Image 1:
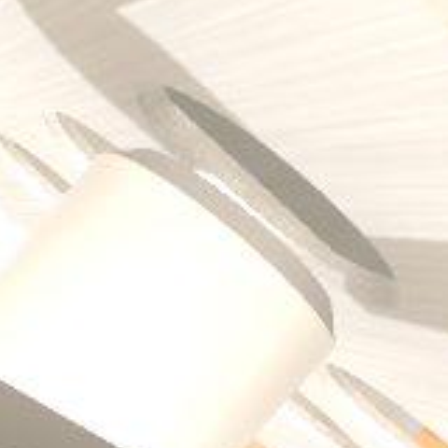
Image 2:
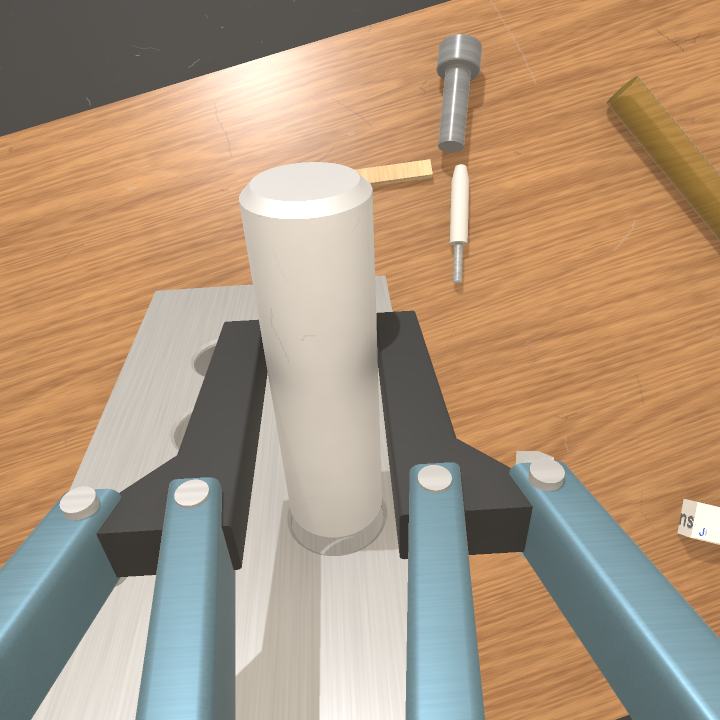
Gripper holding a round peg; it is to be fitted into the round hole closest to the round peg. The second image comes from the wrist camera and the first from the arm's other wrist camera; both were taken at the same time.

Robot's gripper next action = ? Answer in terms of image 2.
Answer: It's lined up and straight, so guide it straight in.
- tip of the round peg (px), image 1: [233, 231]
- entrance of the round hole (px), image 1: [265, 196]
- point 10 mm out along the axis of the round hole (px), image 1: [170, 303]
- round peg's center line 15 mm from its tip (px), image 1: [93, 389]
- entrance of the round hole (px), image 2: [337, 513]
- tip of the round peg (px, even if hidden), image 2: [336, 504]
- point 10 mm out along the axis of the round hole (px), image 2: [334, 486]
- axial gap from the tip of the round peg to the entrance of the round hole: 0.0033 m
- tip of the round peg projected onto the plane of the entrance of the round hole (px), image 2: [337, 513]
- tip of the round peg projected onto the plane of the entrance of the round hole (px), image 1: [264, 195]
